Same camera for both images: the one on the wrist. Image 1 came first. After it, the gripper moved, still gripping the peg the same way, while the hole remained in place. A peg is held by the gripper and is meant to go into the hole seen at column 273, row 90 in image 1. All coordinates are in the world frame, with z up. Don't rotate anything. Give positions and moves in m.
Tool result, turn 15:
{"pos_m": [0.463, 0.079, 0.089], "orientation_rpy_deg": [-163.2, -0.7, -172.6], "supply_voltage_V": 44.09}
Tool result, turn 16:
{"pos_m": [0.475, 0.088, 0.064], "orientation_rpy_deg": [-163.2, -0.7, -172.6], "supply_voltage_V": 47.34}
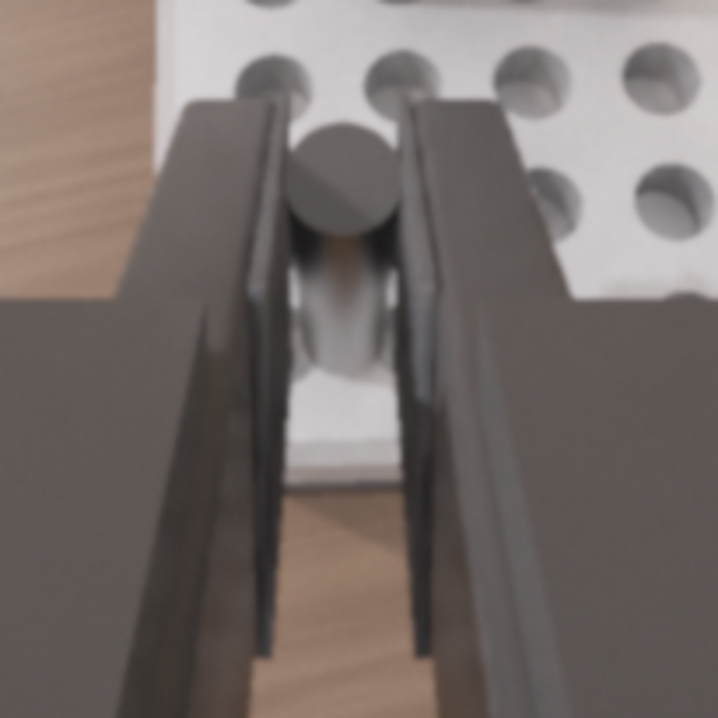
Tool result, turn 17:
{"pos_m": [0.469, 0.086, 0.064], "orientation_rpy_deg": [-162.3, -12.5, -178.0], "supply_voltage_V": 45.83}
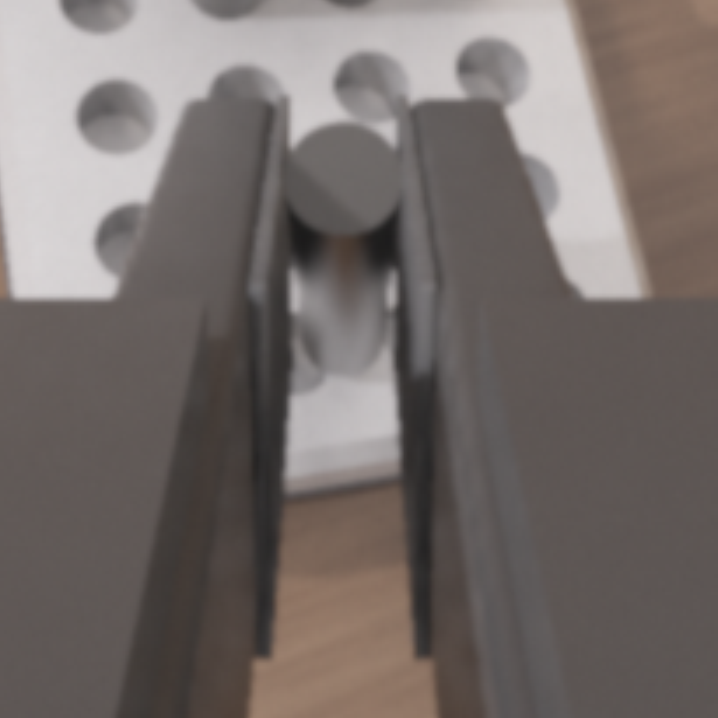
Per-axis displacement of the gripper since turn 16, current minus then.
[-0.006, -0.002, 0.000]
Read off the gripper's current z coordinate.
0.064 m
